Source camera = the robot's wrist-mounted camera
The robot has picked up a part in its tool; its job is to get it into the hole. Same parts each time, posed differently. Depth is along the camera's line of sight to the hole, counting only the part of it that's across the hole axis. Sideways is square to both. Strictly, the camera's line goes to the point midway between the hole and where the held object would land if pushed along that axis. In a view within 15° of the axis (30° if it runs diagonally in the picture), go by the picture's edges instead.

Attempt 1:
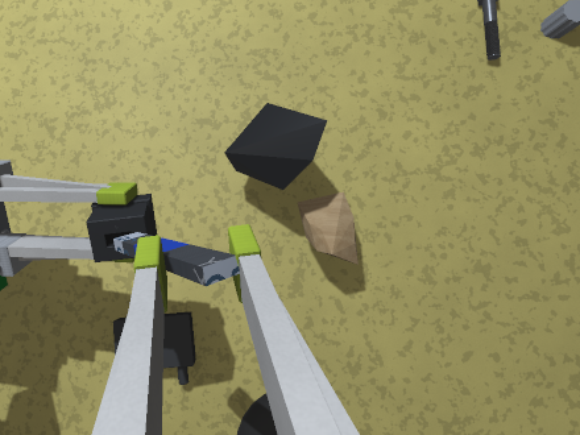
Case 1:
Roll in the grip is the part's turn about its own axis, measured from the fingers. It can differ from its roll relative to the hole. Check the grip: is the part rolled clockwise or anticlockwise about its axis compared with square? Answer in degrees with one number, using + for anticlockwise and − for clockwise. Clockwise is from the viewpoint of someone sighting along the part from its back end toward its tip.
3
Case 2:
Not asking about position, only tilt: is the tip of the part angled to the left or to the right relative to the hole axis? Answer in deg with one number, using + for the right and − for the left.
-20
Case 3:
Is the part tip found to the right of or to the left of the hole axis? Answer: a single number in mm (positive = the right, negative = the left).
3.1
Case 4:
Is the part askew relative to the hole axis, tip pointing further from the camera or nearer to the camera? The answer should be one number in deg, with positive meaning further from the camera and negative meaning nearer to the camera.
25
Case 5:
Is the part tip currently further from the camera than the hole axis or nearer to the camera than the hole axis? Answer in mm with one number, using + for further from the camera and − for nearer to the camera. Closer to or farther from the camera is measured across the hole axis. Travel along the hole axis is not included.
-6.3
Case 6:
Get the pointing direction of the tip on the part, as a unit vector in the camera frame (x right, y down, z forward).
[-0.51, -0.02, 0.86]

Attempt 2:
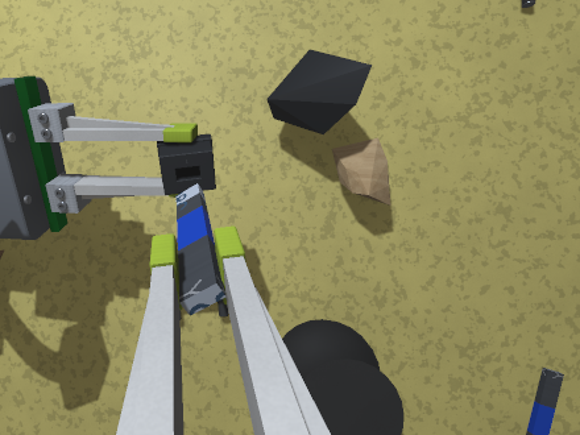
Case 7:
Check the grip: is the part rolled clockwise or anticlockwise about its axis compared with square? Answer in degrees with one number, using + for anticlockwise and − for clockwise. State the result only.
25
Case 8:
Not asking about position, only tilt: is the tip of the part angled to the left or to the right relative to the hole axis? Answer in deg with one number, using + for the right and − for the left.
0
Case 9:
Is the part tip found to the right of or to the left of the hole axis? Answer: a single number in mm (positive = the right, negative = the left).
-0.4
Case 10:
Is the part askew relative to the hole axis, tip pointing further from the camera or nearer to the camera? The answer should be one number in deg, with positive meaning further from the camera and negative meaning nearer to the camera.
0
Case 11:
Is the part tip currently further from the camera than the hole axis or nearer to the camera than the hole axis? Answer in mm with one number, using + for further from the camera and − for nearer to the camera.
-0.3
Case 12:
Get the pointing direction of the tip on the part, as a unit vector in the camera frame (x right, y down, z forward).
[-0.07, -0.40, 0.91]

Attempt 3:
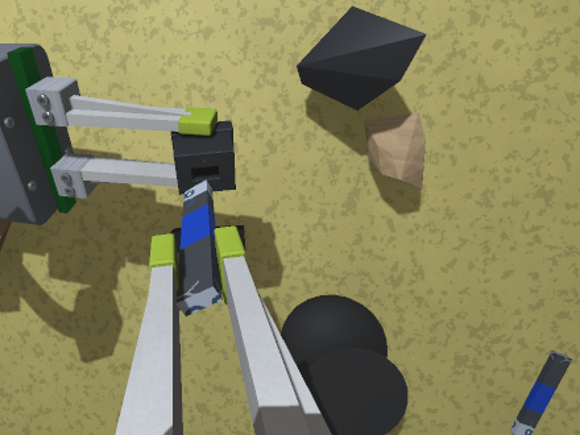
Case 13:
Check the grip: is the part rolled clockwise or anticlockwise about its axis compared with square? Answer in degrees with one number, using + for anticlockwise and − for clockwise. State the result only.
24
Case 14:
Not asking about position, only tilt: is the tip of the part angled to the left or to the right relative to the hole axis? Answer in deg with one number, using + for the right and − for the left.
1
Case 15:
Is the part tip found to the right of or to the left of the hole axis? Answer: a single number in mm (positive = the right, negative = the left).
-3.5
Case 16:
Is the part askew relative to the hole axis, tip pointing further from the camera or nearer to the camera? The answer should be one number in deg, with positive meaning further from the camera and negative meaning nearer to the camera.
10
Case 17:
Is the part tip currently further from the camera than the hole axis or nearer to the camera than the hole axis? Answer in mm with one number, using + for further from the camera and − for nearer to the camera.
1.6
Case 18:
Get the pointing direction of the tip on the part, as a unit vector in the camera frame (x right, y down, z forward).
[0.00, -0.43, 0.90]

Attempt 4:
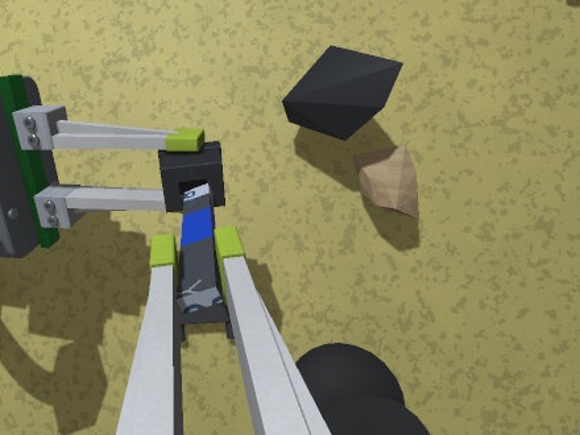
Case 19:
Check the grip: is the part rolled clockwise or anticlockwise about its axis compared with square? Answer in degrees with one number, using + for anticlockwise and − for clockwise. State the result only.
16
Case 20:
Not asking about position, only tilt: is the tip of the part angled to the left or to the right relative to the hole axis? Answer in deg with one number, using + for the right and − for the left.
3
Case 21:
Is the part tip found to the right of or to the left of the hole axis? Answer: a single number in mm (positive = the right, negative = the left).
1.8
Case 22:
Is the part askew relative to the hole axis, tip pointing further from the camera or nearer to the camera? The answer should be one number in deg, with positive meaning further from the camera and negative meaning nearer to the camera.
0
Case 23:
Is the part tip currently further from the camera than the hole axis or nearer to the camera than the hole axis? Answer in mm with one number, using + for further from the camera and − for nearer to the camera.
1.7
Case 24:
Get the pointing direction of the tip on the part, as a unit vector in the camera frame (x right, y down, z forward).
[0.00, -0.41, 0.91]

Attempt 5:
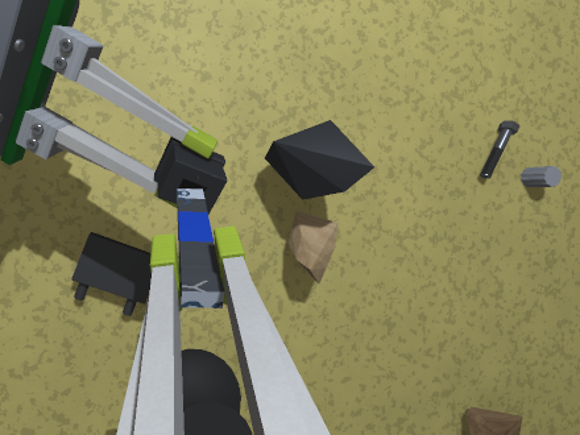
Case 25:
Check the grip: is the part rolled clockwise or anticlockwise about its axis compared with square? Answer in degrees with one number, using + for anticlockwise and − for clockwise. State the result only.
-10
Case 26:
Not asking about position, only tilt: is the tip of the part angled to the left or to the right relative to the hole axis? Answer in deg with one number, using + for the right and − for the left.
0
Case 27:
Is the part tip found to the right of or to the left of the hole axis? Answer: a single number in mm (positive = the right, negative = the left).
-1.5
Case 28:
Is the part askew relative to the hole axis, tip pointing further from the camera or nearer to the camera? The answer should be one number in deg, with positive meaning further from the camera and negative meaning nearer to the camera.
6
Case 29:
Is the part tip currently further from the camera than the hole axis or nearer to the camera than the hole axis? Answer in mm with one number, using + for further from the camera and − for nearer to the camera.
-3.8
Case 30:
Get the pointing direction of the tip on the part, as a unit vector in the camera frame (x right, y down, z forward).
[-0.07, -0.40, 0.91]

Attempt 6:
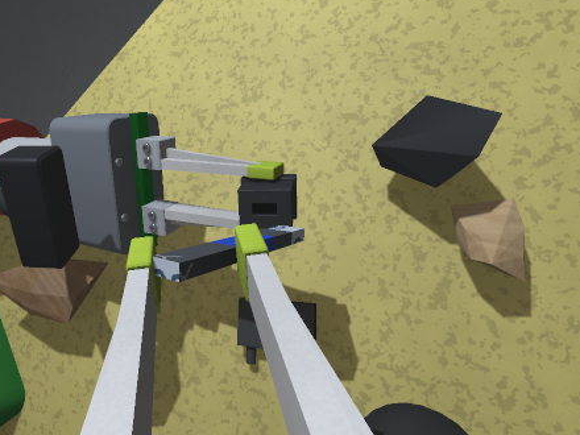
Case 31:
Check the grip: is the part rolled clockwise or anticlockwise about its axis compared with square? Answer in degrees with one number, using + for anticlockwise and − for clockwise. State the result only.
-10
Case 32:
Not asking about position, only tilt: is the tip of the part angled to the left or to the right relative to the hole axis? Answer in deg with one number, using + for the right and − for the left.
27
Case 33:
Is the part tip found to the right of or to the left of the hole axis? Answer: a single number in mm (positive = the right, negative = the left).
13.1
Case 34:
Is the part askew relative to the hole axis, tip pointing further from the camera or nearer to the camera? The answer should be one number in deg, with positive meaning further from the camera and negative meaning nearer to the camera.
5
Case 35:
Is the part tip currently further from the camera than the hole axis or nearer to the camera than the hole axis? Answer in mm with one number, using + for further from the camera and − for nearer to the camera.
-3.7
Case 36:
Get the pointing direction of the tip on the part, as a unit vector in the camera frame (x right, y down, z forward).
[0.66, -0.07, 0.75]

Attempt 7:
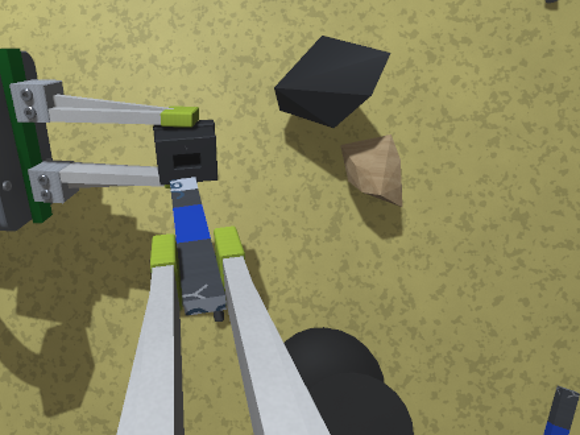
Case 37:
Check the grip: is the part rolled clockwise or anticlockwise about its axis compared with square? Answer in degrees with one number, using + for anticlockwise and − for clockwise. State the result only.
0
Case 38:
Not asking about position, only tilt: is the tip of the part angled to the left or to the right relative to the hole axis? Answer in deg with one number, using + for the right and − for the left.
-2
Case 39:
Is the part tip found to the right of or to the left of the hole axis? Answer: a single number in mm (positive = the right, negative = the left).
-2.7
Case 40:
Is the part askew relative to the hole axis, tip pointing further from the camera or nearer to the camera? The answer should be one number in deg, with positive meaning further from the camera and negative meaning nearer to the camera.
-6
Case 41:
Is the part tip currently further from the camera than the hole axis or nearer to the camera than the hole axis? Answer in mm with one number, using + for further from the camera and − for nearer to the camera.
6.1
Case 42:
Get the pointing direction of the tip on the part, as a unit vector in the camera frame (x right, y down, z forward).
[-0.12, -0.48, 0.87]

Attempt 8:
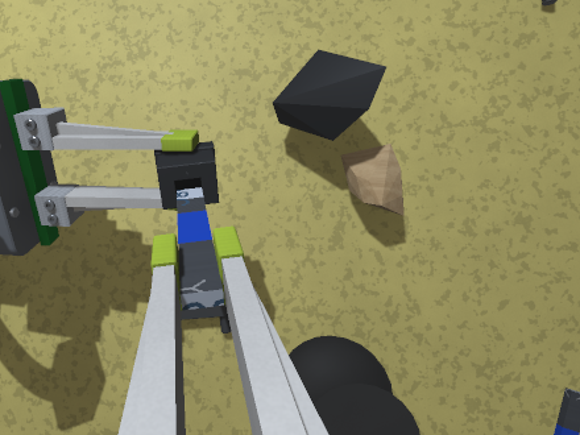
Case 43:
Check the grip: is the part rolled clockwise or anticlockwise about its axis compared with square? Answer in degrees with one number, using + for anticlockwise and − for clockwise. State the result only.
0
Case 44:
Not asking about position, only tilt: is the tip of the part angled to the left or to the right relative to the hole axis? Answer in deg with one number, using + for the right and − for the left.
0
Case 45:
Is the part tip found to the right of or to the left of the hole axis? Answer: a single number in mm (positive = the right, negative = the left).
0.0
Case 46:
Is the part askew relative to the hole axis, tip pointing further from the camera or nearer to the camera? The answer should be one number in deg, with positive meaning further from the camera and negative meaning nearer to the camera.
0
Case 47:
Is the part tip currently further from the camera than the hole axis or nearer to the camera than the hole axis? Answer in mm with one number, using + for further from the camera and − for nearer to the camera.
0.0
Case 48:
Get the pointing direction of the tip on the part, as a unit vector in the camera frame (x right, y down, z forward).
[-0.07, -0.40, 0.91]
